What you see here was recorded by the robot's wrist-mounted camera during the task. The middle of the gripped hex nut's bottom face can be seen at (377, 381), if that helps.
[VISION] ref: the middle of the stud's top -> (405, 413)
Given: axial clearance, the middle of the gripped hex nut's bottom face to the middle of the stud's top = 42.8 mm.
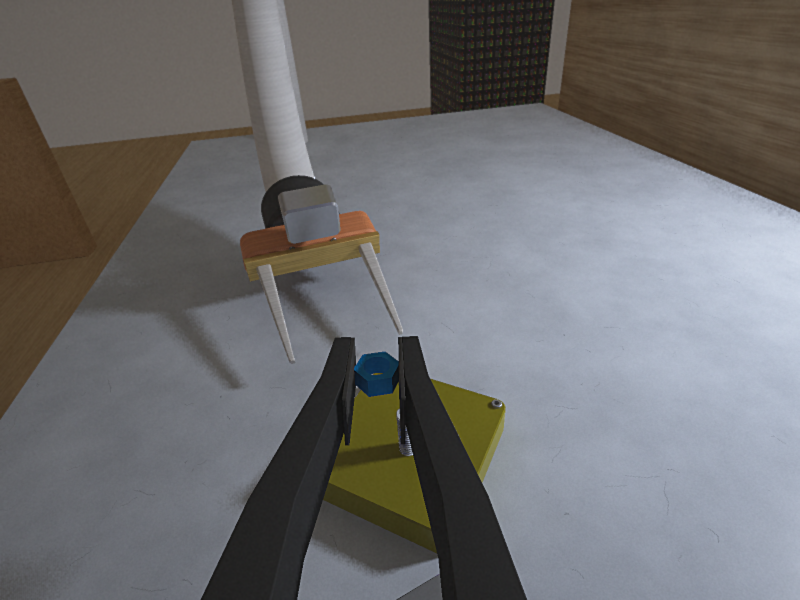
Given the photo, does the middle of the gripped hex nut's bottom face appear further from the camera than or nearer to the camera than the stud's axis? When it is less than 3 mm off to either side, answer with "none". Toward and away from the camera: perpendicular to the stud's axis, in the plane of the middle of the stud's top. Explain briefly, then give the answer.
Lower end at (377, 381), stud at (405, 413)
Gap along the axis ≈ 42.8 mm
Pushed straight on, it lands at (386, 450)
Its miss has a component of 34.7 px nearer to the camera
Scale that way ≈ 1.68 px/mm
Offset = 34.7 / 1.68 = 20.7 mm
So: Nearer
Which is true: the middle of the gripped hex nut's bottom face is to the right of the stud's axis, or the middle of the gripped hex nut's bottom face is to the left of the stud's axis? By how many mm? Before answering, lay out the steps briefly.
Lower end at (377, 381), stud at (405, 413)
Gap along the axis ≈ 42.8 mm
Pushed straight on, it lands at (386, 450)
Its miss has a component of 23.2 px to the left
Scale that way ≈ 2.12 px/mm
Offset = 23.2 / 2.12 = 10.9 mm
So: Left, 10.9 mm
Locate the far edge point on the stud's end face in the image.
(405, 406)
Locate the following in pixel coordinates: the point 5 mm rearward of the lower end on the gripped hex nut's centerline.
(377, 372)
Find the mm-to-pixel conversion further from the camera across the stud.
1.6
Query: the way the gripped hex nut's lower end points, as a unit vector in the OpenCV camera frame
[0.03, 0.84, 0.54]
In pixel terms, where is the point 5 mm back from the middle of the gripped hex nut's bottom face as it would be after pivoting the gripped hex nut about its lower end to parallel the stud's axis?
(376, 372)
